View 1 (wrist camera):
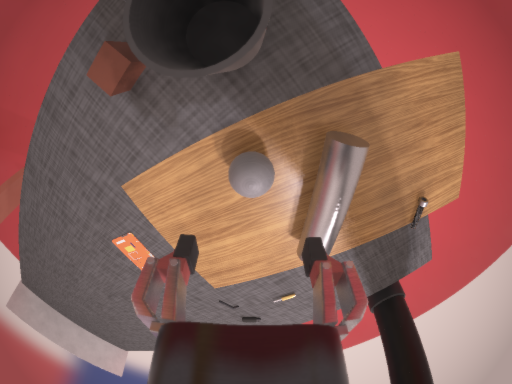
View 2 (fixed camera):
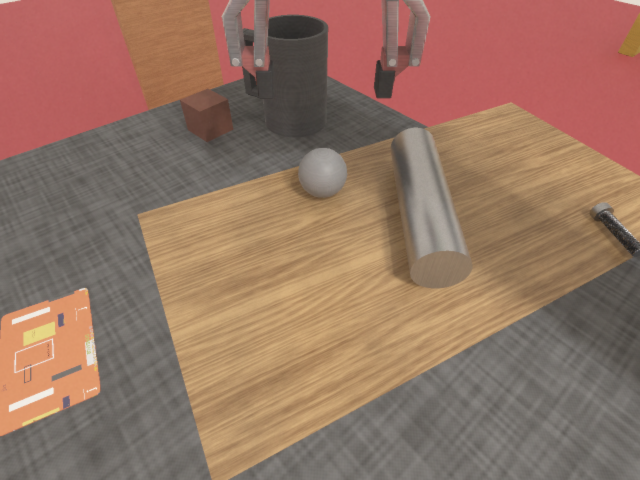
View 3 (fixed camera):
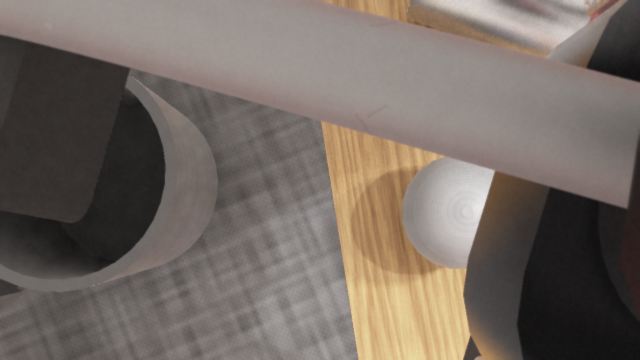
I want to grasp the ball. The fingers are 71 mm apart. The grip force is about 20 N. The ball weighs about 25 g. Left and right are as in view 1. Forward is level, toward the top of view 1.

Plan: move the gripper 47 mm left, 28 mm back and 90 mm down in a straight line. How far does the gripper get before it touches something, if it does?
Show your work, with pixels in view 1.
Path of the gripper's tip: [250, 246] to [209, 201]
Height above the table: 100 mm to 10 mm
Nothing is in the way.
Answer: All the way
